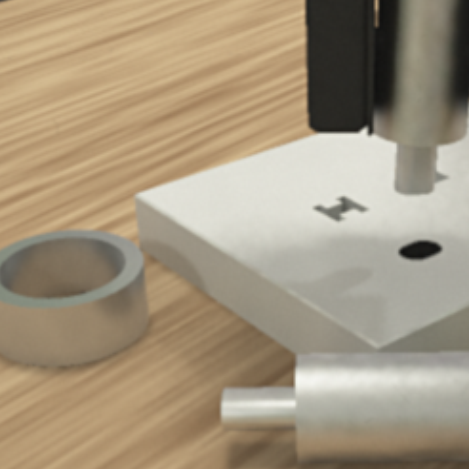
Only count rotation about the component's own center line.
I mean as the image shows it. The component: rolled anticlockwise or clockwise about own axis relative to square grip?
anticlockwise
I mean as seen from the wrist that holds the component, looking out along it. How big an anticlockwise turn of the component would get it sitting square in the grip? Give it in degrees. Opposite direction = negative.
-17
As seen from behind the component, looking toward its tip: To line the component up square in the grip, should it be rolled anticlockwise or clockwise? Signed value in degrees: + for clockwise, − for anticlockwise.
17
